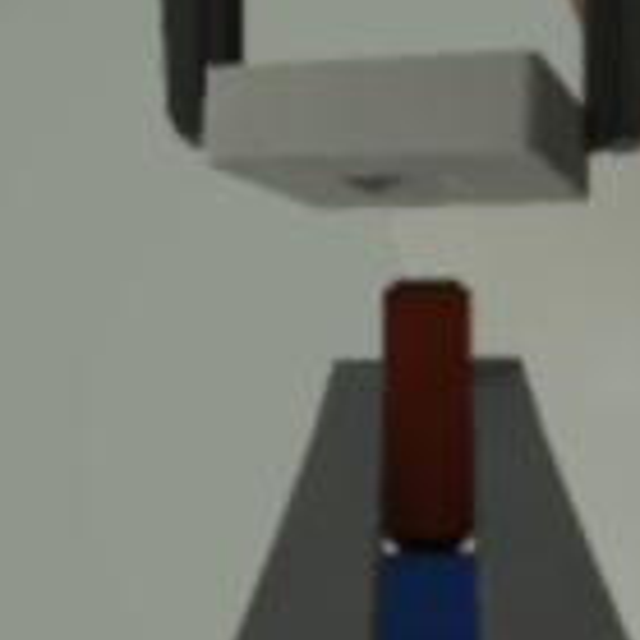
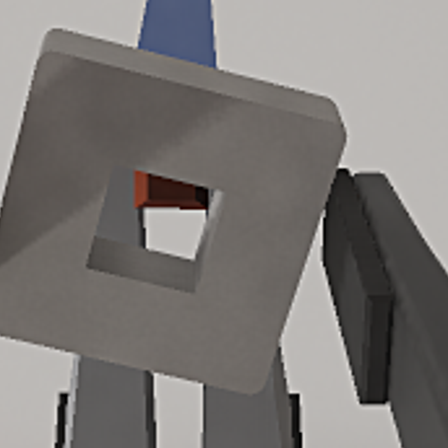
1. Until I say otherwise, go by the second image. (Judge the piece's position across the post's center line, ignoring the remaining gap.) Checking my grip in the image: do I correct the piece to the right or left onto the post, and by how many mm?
Right, 2 mm

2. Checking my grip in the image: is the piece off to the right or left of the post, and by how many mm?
Left, 2 mm

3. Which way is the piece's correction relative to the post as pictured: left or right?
Right

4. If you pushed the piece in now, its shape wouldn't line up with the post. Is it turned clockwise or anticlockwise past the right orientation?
It's turned clockwise past it.

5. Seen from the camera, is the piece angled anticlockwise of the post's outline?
No

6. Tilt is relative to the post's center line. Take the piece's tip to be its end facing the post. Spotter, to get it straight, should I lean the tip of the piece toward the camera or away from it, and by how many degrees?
Away from the camera, 5°

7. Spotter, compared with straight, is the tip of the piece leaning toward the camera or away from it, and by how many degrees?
Toward the camera, 5°

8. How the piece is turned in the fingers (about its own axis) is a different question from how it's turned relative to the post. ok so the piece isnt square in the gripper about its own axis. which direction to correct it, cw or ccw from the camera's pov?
ccw

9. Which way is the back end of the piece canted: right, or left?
It's canted right.
